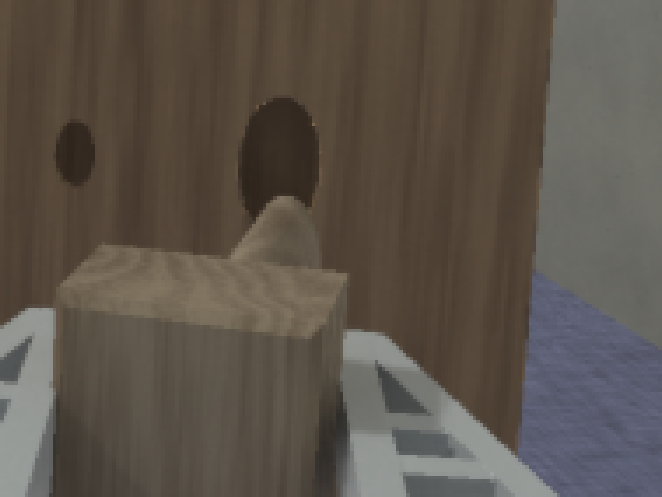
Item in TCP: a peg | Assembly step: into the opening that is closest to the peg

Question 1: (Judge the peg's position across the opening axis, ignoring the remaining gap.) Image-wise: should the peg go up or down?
Up
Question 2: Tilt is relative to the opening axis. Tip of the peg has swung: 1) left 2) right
2
